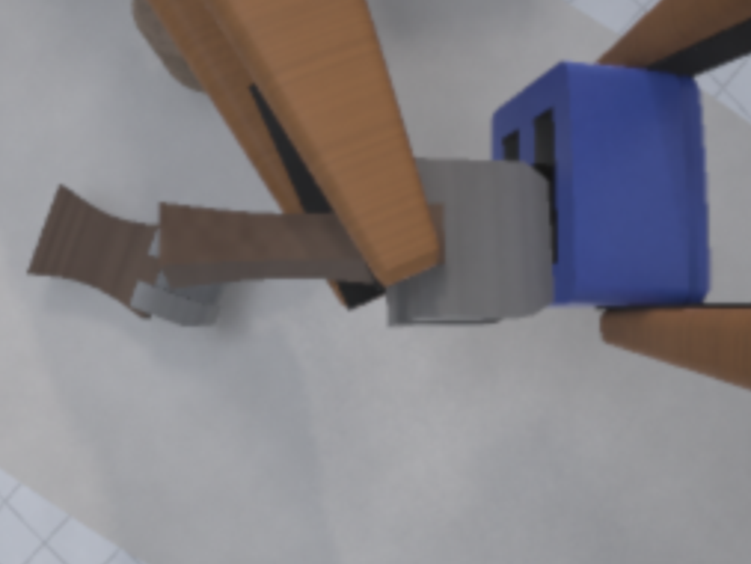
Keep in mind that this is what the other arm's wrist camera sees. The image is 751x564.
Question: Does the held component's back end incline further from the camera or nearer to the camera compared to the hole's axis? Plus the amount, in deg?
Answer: nearer, 1.0 degrees
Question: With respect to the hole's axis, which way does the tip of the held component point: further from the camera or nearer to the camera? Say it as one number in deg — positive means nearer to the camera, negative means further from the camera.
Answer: -1.0
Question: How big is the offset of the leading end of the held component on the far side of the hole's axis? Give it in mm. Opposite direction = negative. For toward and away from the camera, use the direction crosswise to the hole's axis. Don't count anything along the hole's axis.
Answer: -2
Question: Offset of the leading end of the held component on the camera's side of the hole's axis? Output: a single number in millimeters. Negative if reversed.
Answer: +2
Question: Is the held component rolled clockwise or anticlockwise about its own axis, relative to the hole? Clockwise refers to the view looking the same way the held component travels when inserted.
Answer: anticlockwise
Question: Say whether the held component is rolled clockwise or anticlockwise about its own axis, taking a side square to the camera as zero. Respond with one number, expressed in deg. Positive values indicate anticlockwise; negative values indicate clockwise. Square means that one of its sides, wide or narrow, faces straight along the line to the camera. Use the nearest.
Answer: +9.1
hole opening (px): [528, 194]
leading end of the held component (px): [528, 249]
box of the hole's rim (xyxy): [502, 107, 558, 270]
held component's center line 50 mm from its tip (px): [206, 249]
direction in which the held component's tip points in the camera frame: [0.99, -0.01, 0.15]
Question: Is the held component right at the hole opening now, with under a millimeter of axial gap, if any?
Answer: yes
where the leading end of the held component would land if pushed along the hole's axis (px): [530, 249]
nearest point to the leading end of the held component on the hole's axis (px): [525, 194]
